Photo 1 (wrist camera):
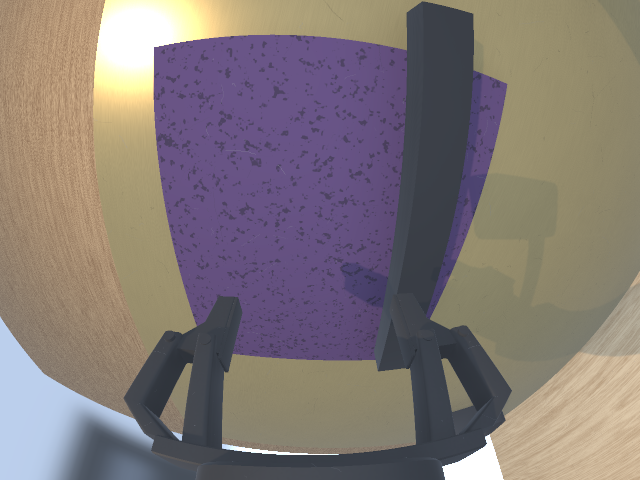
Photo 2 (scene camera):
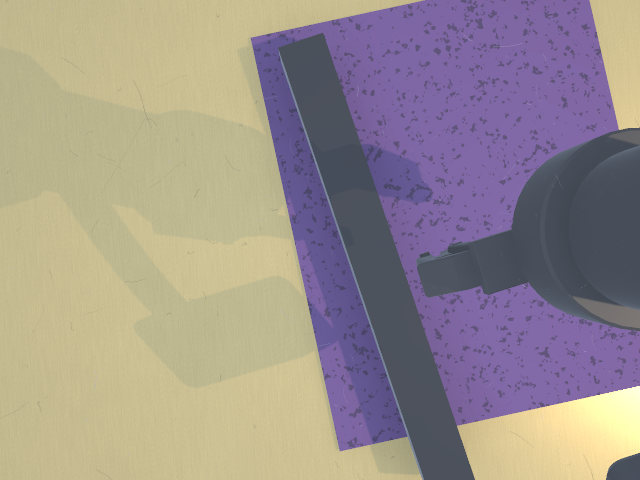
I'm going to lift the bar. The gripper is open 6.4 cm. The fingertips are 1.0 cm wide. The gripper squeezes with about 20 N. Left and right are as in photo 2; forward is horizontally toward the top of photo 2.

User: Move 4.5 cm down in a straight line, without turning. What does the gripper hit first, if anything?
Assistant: Nothing
